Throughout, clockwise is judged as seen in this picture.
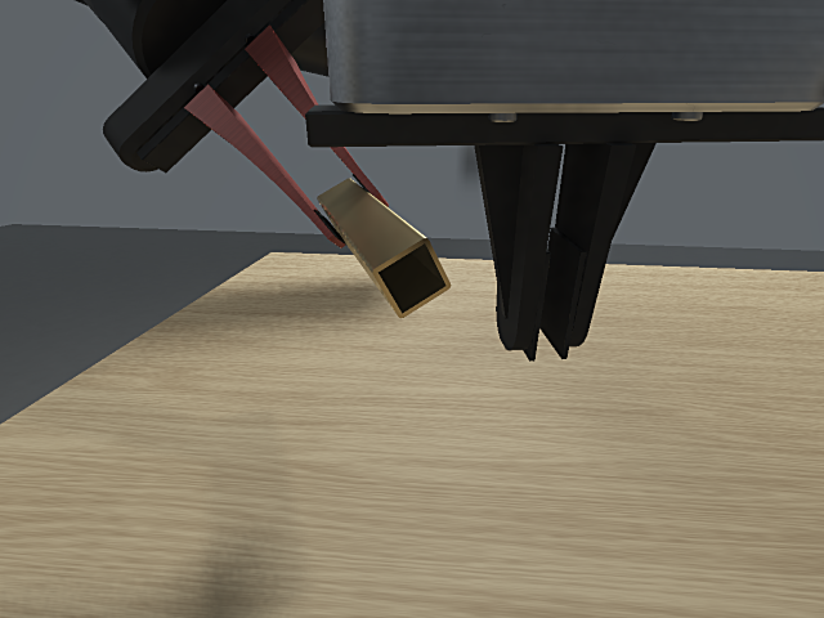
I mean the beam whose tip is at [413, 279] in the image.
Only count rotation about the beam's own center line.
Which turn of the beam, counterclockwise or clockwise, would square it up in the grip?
Counterclockwise
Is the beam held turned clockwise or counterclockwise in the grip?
Clockwise
